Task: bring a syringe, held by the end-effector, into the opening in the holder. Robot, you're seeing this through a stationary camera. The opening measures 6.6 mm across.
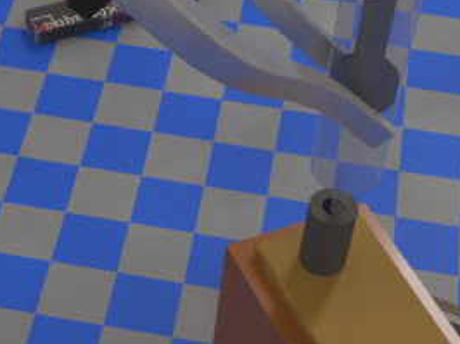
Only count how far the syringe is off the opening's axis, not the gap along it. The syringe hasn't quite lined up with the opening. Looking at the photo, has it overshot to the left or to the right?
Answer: It has overshot to the right.
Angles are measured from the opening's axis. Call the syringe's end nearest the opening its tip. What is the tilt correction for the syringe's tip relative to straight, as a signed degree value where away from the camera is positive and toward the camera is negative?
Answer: +2°
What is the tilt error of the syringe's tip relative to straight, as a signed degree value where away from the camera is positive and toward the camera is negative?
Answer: -2°
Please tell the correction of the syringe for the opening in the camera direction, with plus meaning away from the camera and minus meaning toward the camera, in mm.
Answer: +3.0 mm
